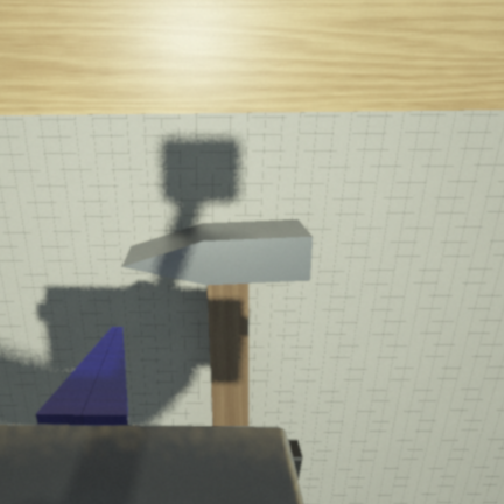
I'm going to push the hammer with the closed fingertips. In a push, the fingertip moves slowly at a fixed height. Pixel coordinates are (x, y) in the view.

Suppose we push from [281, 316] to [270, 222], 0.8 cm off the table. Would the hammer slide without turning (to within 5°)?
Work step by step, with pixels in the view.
In the view, it goes mostly up.
The center of mass is at [232, 264]. Projected to the push's height, it's at [231, 260].
The push's line passes right of the center of mass.
Pushing up, right of the center of mass, turns it counterclockwise.
Answer: No
